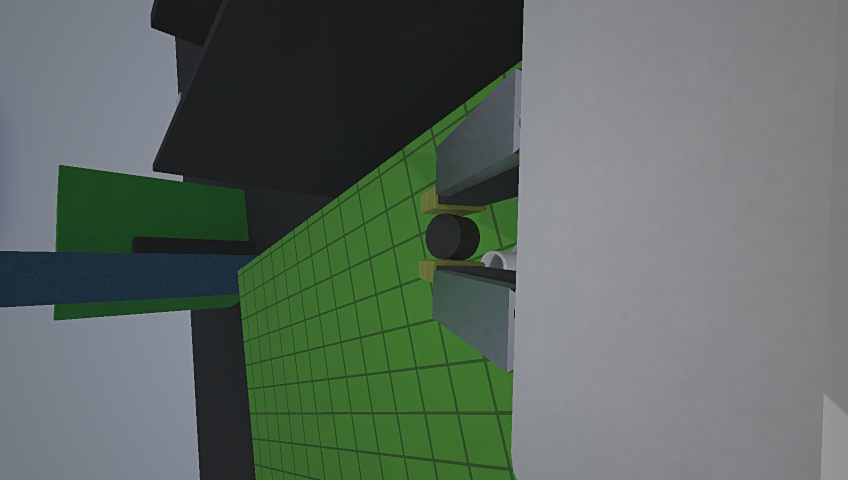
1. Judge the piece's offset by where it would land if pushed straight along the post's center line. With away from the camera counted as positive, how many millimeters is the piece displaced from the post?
12 mm
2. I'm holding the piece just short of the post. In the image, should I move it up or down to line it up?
down
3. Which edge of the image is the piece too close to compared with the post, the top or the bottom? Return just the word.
top
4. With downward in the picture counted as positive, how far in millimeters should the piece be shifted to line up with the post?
+13 mm
